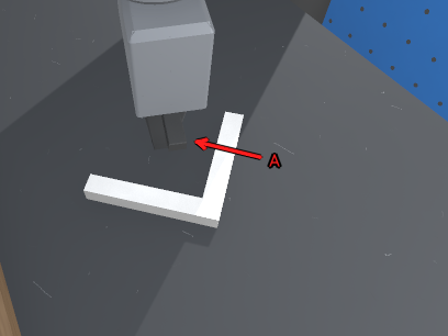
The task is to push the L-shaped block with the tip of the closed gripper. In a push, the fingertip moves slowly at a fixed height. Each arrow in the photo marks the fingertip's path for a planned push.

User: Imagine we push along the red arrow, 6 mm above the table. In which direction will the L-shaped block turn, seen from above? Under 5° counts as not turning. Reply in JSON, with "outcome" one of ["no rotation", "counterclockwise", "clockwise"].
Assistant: {"outcome": "counterclockwise"}
